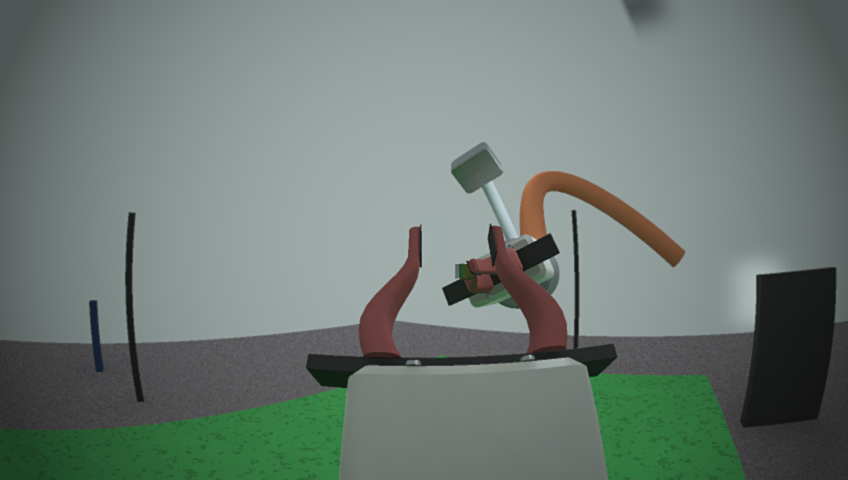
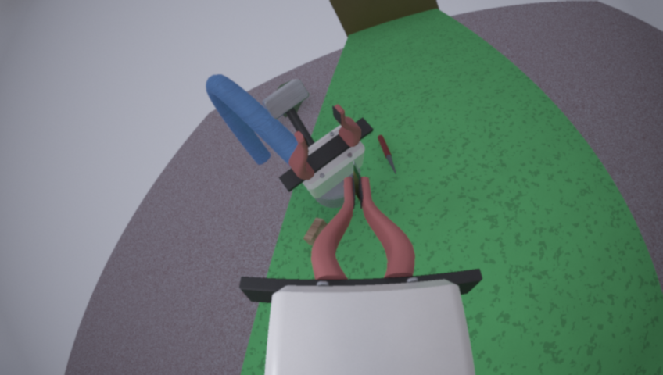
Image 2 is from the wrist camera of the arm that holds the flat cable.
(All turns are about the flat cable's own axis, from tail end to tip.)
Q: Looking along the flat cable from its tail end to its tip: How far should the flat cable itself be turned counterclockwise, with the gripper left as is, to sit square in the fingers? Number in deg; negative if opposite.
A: -23.9
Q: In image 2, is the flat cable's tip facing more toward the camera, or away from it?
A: away
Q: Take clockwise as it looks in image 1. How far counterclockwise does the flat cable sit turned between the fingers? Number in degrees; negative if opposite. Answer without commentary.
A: -23.9
